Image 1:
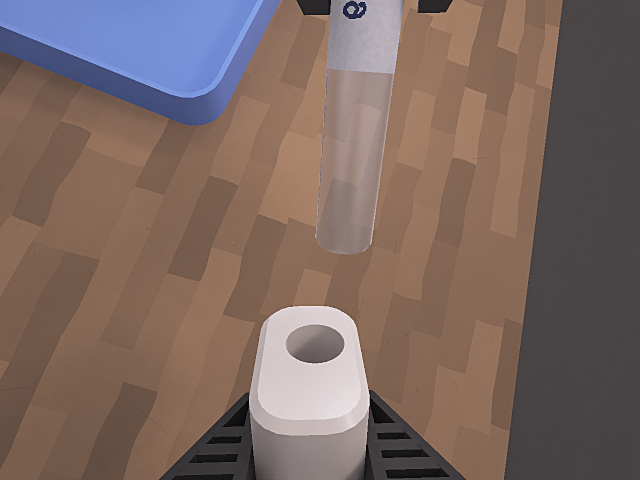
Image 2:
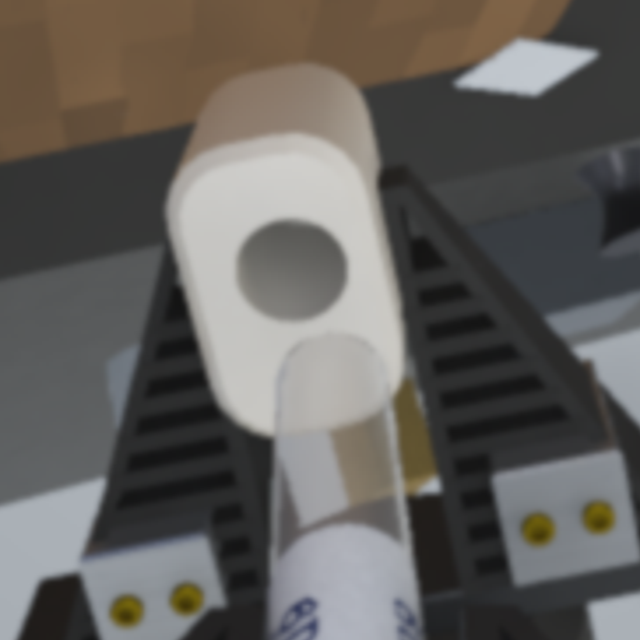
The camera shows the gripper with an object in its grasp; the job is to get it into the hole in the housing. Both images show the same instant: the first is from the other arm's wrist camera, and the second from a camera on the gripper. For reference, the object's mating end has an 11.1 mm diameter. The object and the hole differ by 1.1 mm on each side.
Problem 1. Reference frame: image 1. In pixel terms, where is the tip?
(343, 242)
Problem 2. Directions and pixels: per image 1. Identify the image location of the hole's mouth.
(315, 342)
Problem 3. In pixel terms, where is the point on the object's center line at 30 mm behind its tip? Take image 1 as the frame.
(359, 80)
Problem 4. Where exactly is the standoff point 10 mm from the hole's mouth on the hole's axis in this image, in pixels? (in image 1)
(315, 305)
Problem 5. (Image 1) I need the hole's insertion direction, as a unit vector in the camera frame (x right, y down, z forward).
[-0.01, 0.92, 0.40]
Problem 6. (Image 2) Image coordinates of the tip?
(332, 378)
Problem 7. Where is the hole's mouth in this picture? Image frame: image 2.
(291, 270)
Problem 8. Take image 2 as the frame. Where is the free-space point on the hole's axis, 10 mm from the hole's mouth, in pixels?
(286, 310)
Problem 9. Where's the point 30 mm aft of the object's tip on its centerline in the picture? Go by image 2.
(342, 576)
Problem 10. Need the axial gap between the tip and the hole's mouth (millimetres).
25.2 mm
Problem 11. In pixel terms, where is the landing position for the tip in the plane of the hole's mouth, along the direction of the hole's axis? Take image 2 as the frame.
(339, 268)
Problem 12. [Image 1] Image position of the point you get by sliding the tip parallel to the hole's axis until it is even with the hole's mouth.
(339, 344)
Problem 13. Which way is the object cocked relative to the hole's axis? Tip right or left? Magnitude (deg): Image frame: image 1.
Left, 3°
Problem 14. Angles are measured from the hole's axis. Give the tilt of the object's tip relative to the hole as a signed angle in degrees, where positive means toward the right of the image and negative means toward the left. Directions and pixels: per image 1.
-3°
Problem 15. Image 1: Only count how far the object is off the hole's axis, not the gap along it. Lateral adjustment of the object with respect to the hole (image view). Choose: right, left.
Left
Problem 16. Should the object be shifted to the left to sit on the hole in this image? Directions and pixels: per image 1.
Yes
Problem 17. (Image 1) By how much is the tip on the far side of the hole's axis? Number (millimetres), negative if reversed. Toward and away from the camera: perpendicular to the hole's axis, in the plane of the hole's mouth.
-0.5
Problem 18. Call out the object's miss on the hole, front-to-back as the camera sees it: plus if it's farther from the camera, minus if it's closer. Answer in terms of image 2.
-0.9 mm
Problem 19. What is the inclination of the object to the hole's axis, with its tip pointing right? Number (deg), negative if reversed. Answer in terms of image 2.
-3
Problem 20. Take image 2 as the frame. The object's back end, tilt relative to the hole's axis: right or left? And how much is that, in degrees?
Right, 3°
